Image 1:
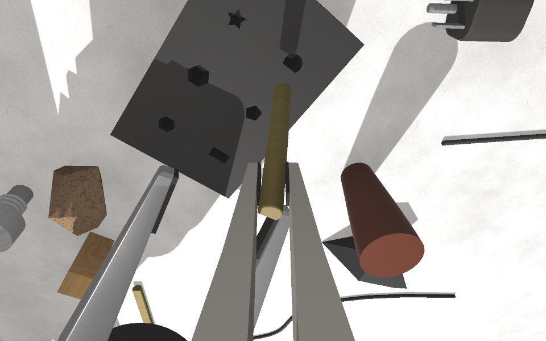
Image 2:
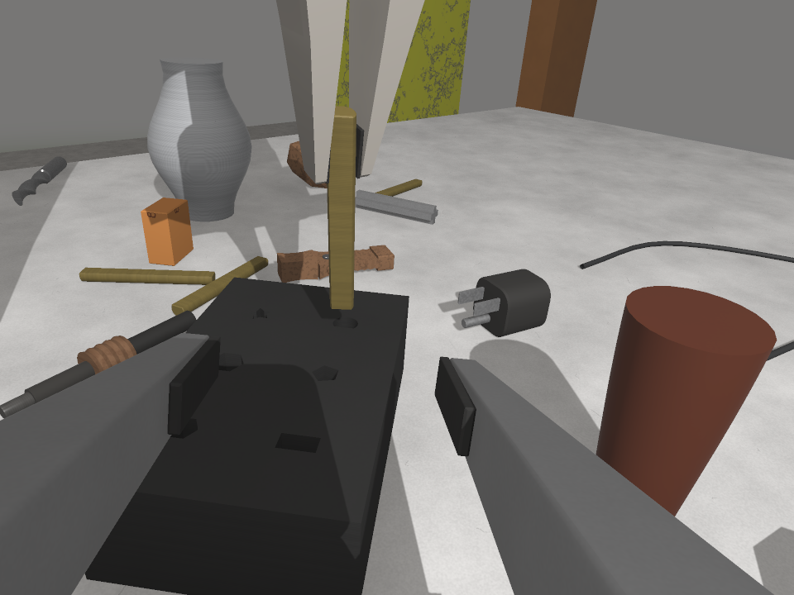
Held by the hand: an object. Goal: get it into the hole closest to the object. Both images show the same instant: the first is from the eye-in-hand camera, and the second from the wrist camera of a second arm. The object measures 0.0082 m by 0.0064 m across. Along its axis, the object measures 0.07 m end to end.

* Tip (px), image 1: (282, 90)
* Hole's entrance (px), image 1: (292, 63)
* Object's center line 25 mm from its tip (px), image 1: (279, 124)
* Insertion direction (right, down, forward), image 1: [-0.05, -0.56, 0.82]
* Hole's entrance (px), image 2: (345, 323)
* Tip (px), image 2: (341, 305)
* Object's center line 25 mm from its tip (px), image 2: (341, 248)
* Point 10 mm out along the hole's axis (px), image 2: (345, 299)
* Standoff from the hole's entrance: 13.2 mm
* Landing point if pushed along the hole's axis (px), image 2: (341, 337)
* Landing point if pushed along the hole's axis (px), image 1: (280, 80)
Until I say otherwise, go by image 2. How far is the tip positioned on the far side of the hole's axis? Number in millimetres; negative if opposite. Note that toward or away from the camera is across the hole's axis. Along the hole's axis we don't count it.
-9.9
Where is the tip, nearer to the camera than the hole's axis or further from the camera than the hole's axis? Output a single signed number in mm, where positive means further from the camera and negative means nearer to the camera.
-9.9
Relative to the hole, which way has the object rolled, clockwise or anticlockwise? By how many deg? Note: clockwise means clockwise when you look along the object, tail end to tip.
8° anticlockwise
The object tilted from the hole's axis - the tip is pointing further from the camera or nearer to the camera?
Further
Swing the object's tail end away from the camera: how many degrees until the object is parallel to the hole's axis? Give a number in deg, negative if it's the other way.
15
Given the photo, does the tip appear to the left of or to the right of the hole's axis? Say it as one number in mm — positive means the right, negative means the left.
-1.4
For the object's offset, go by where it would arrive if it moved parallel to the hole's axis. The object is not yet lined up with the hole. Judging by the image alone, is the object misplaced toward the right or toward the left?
Toward the left
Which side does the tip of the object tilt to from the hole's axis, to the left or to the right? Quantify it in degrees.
1° right
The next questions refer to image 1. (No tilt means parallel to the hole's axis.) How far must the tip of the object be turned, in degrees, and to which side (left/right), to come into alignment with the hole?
10 degrees, left
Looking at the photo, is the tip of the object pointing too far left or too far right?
It's pointing too far right.
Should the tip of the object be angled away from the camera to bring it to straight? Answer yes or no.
yes
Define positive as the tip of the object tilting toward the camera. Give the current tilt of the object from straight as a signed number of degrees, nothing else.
10
